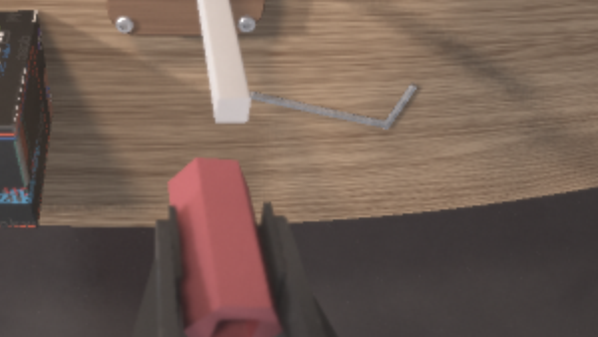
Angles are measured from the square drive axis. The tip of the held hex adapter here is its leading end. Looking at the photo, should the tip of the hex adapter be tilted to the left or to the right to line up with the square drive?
To the right.
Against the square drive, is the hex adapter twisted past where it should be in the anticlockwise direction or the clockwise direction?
clockwise
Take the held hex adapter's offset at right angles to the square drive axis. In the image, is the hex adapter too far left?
Yes
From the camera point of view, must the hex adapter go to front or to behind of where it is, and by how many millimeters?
To front, 8 mm
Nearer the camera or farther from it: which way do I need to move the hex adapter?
Nearer the camera.
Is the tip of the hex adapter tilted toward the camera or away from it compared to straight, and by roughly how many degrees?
Away from the camera, 4°
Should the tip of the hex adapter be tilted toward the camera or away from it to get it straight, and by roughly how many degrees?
Toward the camera, 4°
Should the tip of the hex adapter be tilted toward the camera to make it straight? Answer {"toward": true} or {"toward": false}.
{"toward": true}
